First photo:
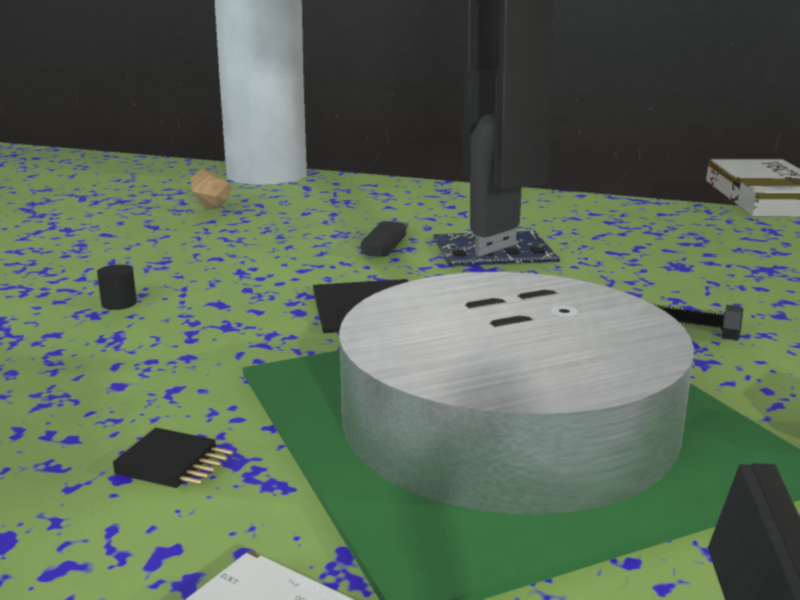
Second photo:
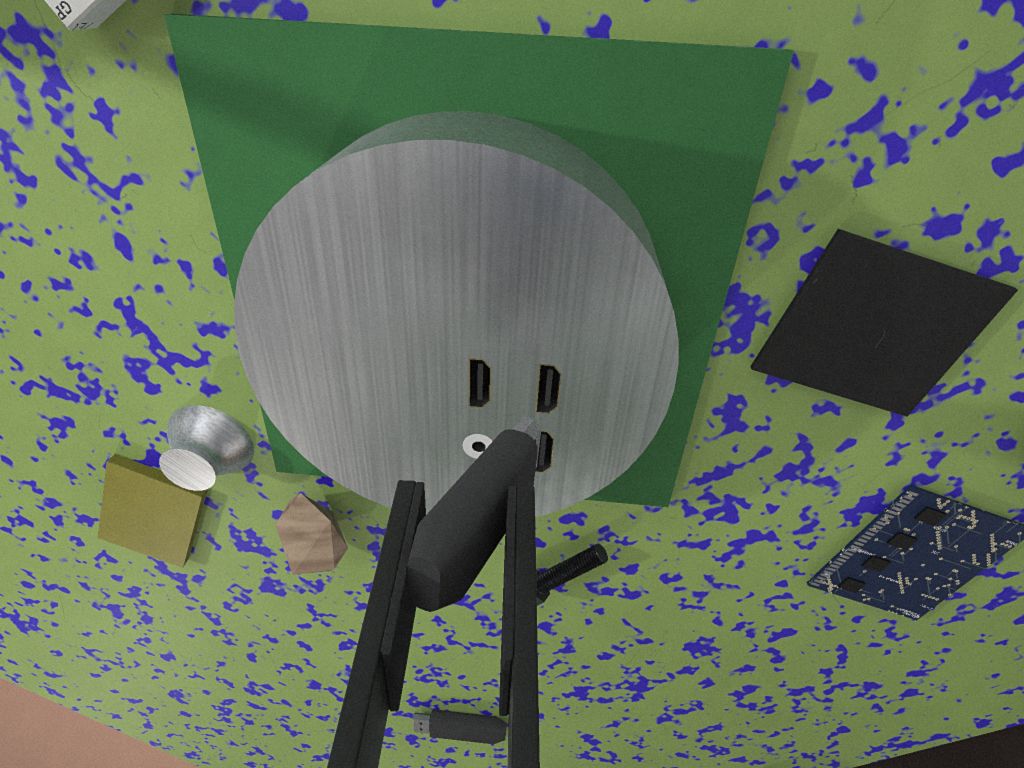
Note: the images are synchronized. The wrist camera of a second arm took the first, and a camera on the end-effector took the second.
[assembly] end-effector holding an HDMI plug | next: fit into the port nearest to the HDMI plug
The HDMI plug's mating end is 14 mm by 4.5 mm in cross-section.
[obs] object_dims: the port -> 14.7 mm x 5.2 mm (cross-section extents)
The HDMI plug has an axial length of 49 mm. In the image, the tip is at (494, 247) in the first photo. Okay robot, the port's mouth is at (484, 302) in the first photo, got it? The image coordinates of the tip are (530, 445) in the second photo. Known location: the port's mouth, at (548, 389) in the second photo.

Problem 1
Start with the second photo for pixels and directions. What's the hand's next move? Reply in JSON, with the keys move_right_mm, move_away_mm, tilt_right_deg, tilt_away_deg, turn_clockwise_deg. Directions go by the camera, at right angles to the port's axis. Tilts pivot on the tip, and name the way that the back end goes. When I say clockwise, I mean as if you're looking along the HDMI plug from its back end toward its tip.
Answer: {"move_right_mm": 3.5, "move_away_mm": -0.9, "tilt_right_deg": 17, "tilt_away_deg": 11, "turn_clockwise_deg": 0}
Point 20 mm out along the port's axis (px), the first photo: (486, 248)
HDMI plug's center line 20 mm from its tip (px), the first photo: (495, 198)
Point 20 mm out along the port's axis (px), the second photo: (545, 439)
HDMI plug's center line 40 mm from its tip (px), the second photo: (450, 549)
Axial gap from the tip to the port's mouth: 21 mm
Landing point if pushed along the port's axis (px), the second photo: (534, 391)
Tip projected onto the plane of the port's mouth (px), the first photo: (491, 305)
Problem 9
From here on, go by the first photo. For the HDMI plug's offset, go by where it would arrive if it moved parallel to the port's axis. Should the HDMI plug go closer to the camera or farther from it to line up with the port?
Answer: Farther
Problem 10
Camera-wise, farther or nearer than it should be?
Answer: Nearer
